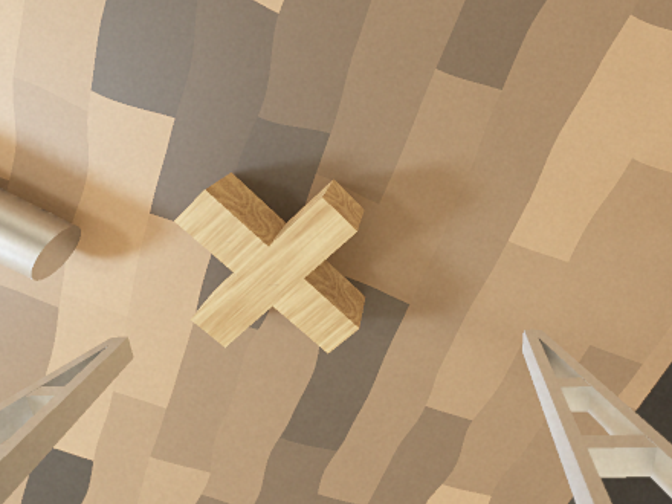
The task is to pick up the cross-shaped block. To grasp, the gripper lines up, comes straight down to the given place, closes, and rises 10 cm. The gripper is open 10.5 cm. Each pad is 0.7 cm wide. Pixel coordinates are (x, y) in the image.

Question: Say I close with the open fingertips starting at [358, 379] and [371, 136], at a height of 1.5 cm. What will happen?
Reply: A finger catches its edge, and pushes it aside.
